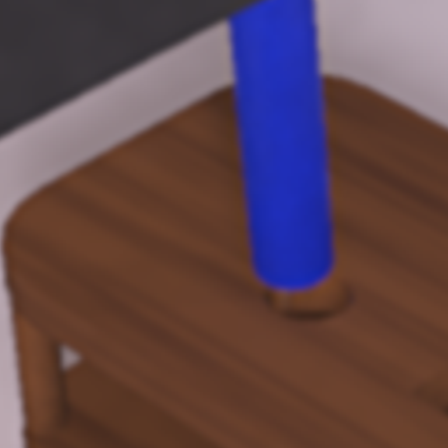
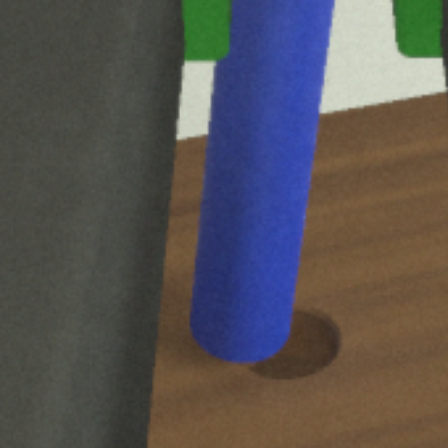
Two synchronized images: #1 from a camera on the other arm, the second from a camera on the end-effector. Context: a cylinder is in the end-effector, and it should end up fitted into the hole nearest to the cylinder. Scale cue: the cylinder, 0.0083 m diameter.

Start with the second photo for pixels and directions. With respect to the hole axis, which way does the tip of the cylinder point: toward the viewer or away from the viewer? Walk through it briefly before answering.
If it were straight, the cylinder would be seen about 50° from end-on
It's seen about 44° from end-on
Its tail end leans 50 - 44 = 6° toward the viewer, so its tip points away from the viewer
Final answer: Away
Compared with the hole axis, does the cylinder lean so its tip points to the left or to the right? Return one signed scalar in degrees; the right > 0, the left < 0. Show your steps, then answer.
Tip at (238, 331)
30 mm back along its center line: (273, 35)
If it were straight, that would be at (225, 9)
The difference has a component of 47.1 px to the right
At about 13.46 px/mm, that's 47.1 / 13.46 = 3.5 mm
Its tail end leans asin(3.5 / 30) = 7° that way, so its tip points to the left
Final answer: -7
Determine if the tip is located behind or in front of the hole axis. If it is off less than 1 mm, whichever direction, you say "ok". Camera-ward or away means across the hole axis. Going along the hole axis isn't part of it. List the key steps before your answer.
The second photo: tip at (238, 331), hole at (285, 340)
The first photo: tip at (294, 266), hole at (309, 293)
Let g be the gap along the axis, d the offset away from the second photo's camera, and s the offset to the right in the second photo
s ≈ -3.9 mm
In the second photo it looks 0.8 mm out along the axis: 0.76 g + 0.65 d + 0.01 s = 0.8
In the first photo it looks -1.5 mm across the axis (right is positive): 0.86 d + 0.5 s = -1.5
Solving: g = 0.7 mm, d = 0.5 mm
Final answer: ok
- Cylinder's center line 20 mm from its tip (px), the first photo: (281, 119)
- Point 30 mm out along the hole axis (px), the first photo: (303, 33)
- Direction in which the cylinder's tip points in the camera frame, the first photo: [0.02, 0.64, 0.77]
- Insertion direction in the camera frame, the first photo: [-0.01, 0.75, 0.66]
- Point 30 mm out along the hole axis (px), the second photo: (277, 18)
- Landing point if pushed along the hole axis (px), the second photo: (239, 338)
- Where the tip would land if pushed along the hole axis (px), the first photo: (294, 272)
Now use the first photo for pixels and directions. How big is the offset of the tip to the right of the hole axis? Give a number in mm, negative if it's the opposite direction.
-1.5
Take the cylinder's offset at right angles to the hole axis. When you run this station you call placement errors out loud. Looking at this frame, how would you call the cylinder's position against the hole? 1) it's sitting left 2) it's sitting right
1
